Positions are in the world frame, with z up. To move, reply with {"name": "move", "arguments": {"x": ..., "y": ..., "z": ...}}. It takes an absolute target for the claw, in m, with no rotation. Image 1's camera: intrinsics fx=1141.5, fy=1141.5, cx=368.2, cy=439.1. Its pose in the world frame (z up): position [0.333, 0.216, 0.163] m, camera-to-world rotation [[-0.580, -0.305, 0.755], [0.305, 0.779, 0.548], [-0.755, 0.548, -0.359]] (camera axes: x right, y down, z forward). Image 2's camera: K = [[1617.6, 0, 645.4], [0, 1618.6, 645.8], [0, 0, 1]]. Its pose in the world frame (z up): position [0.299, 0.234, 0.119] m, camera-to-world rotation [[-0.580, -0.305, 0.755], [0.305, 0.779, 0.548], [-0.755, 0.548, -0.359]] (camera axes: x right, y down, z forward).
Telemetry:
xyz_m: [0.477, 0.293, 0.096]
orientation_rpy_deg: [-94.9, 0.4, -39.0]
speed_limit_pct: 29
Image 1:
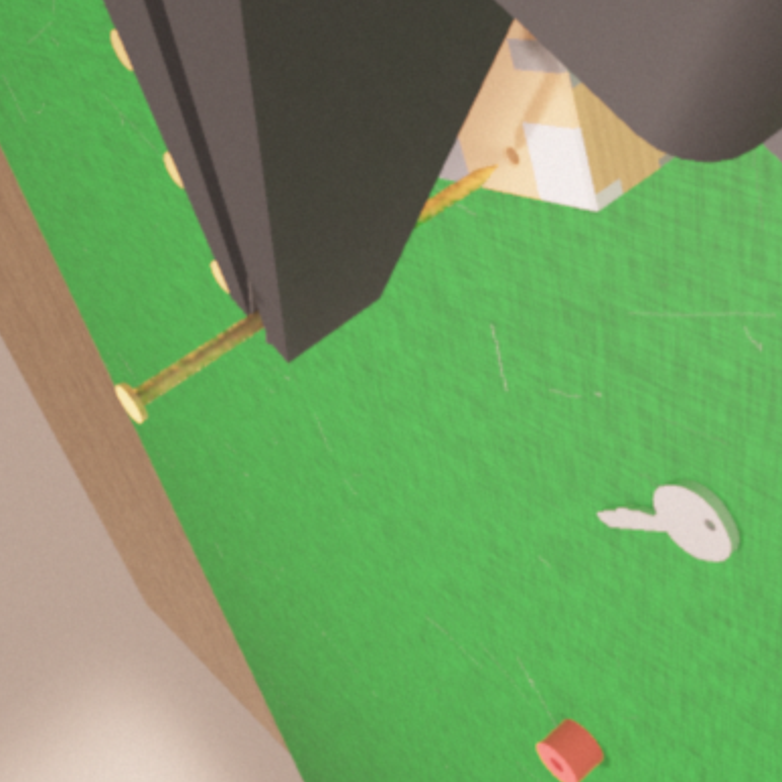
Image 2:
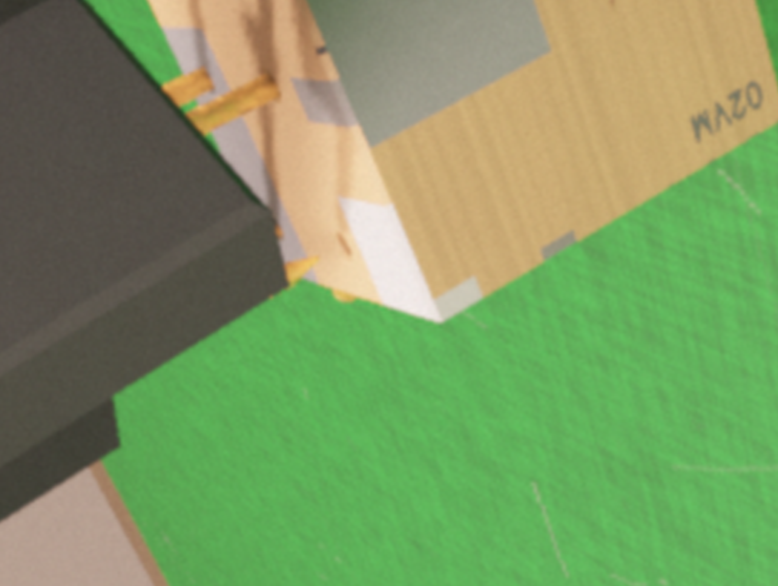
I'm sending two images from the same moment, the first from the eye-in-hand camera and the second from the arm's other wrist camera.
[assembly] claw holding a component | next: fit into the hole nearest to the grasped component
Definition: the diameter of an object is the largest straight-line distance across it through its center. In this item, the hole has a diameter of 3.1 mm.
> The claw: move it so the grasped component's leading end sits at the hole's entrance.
{"name": "move", "arguments": {"x": 0.477, "y": 0.293, "z": 0.093}}
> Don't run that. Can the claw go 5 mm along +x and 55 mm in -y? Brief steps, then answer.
Now at [0.477, 0.293, 0.096]
Move by [0.005, -0.055, 0.000]
x: 0.477 + 0.005 = 0.482
y: 0.293 - 0.055 = 0.238
z: 0.096 + 0.000 = 0.096
Final answer: {"name": "move", "arguments": {"x": 0.482, "y": 0.238, "z": 0.096}}
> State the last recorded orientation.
[-94.9, 0.4, -39.0]
